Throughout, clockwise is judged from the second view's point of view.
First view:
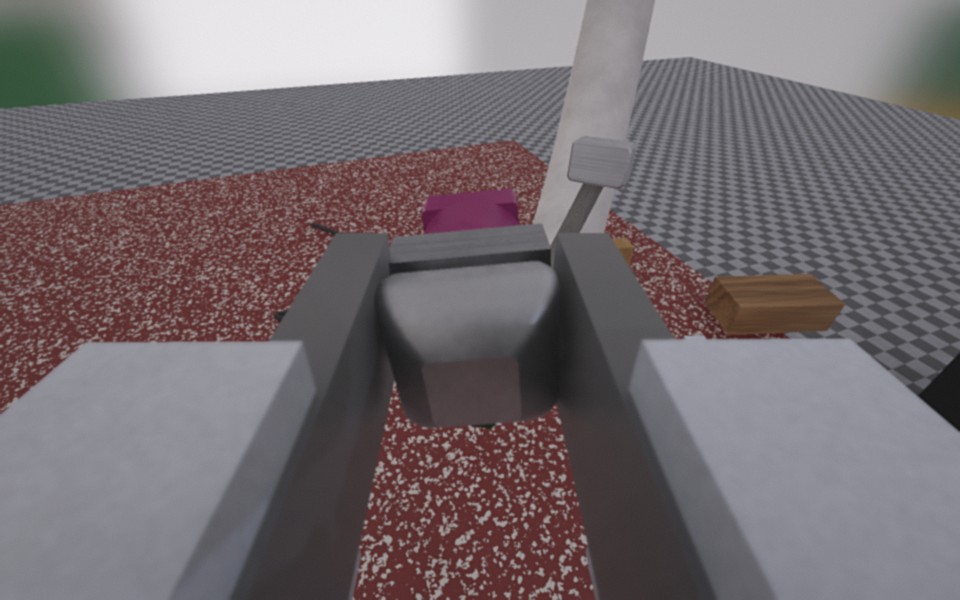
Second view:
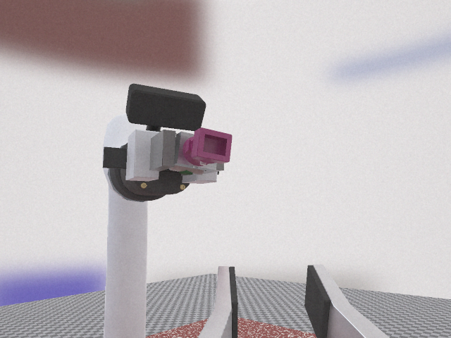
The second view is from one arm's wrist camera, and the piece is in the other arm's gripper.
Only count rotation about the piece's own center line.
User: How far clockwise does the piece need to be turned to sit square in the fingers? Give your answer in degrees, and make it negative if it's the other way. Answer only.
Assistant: -6
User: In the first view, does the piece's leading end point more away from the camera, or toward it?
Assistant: away
